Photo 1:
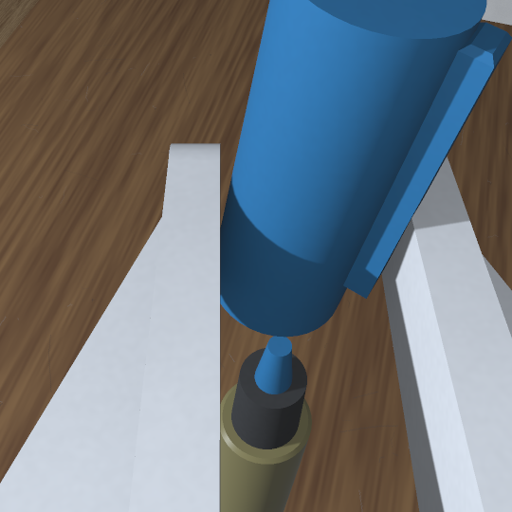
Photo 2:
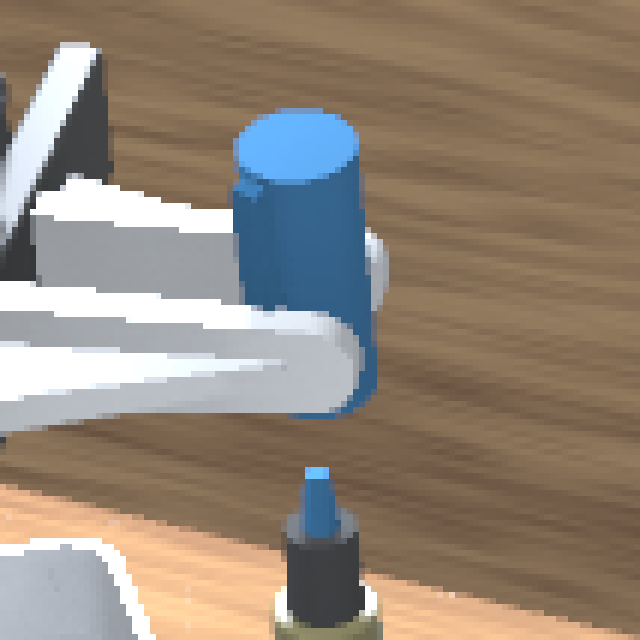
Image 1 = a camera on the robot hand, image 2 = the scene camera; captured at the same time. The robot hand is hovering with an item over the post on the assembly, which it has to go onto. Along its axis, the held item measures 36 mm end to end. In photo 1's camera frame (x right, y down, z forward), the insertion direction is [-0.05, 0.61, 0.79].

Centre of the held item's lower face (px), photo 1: [276, 281]
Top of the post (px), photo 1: [279, 345]
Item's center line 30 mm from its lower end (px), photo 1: [358, 47]
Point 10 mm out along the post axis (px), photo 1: [289, 299]
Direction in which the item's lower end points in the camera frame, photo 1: [-0.16, 0.60, 0.79]
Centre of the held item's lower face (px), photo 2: [320, 383]
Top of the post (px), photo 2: [316, 472]
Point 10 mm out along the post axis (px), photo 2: [312, 406]
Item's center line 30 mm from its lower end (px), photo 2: [300, 186]
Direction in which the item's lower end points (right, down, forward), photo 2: [0.01, 0.75, 0.66]
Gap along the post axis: 12.3 mm
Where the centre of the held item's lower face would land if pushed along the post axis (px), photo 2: [325, 465]
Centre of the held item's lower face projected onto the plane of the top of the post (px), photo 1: [266, 339]
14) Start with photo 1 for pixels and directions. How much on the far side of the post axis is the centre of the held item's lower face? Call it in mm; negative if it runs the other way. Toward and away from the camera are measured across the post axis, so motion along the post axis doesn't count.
0.5
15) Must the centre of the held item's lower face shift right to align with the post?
Yes
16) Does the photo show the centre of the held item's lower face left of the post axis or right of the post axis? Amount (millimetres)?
Left, 1.8 mm
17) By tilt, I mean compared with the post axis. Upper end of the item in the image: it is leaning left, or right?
right
